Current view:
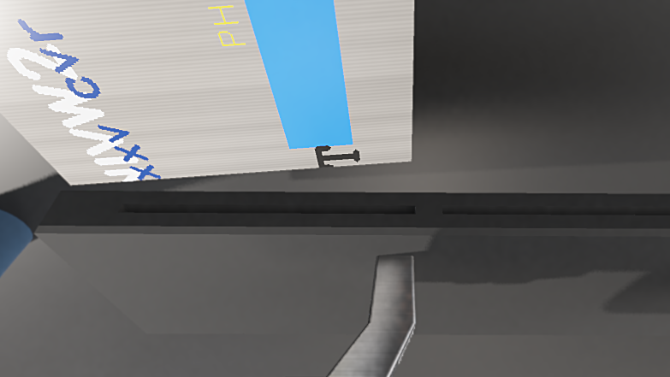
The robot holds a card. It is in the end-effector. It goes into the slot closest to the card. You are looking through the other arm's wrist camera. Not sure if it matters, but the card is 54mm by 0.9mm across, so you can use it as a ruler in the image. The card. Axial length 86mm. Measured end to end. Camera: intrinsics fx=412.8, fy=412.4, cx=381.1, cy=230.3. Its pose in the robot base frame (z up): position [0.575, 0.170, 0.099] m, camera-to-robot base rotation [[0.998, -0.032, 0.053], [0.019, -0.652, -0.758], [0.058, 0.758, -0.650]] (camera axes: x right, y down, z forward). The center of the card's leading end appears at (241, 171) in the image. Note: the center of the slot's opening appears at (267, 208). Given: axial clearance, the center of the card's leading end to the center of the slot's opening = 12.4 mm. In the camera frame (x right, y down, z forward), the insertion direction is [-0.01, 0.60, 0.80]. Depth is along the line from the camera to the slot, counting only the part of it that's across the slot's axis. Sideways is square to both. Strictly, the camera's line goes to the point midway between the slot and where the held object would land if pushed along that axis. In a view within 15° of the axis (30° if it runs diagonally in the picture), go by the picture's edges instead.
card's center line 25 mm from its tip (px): (167, 12)
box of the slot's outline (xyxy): [119, 203, 414, 214]
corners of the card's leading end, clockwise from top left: (82, 181), (402, 158), (402, 162), (80, 185)
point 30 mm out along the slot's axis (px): (217, 59)
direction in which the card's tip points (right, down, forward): [0.05, 0.58, 0.81]
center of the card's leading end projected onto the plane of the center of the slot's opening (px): (259, 220)
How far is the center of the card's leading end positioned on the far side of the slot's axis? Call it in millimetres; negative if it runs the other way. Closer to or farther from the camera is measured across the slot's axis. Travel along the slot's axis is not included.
-2
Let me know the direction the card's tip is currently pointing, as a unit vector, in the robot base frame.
[0.07, -0.99, -0.08]
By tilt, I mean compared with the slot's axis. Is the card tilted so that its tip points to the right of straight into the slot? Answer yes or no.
yes
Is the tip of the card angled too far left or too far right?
Too far right
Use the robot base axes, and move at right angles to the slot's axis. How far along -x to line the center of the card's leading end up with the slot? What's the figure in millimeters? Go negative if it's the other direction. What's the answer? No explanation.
-1
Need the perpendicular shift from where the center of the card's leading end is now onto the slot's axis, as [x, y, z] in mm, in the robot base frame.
[1.3, 0.2, -2.7]
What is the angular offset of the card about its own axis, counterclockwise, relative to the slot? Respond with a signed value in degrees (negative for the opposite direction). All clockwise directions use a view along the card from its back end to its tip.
+3.1
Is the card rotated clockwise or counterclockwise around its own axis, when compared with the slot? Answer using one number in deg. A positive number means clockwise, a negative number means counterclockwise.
-3.1
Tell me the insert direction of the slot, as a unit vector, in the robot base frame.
[0.02, -1.00, -0.07]
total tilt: 3.2°
